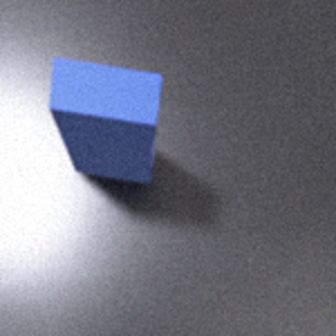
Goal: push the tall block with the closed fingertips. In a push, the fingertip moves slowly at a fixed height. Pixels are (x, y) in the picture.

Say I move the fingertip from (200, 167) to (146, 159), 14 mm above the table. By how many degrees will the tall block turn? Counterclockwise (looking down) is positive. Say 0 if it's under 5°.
0
